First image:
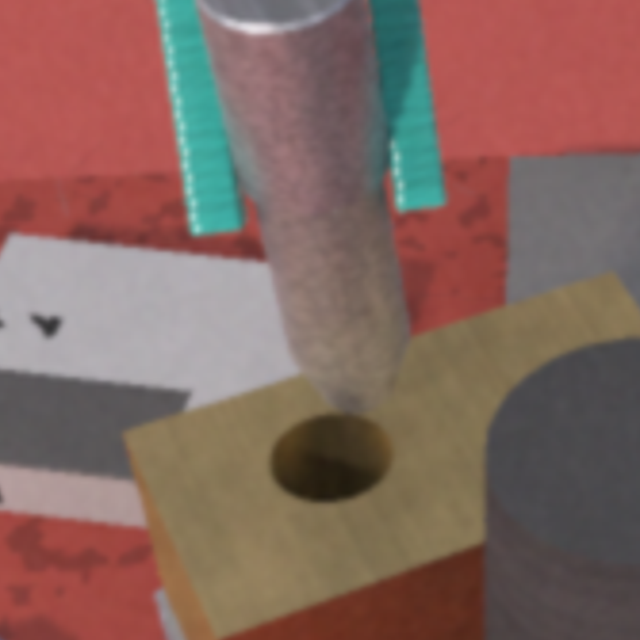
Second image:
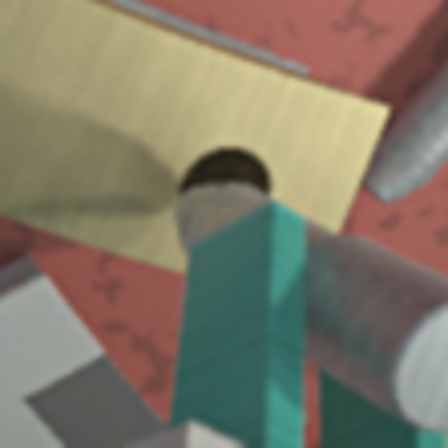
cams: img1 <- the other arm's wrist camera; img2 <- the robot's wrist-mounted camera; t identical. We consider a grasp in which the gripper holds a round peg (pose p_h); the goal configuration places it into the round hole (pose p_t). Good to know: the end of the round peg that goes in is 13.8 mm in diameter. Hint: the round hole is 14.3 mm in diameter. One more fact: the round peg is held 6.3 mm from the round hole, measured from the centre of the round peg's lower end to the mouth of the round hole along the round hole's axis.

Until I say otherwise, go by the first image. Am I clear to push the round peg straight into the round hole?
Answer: Not yet. Swing the round peg's tail end 2 deg farther from the camera, pivoting on its leading end. Shift the round peg 4 mm left and 4 mm closer to the camera. Then slide it straight in.
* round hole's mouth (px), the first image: x=331, y=457
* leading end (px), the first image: x=358, y=386
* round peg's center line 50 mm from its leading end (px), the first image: x=292, y=56
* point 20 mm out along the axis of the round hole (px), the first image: x=310, y=335
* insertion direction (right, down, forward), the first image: [-0.04, 0.71, 0.71]
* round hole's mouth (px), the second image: x=226, y=189
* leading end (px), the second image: x=202, y=212
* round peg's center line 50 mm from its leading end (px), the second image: x=405, y=335
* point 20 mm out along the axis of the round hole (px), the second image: x=286, y=231
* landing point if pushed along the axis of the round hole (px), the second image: x=185, y=199
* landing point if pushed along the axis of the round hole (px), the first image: x=364, y=424

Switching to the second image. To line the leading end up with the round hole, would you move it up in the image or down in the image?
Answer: up

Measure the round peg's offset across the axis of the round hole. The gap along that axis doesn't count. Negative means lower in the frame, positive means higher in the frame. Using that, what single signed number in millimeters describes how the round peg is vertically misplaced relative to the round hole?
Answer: -1 mm
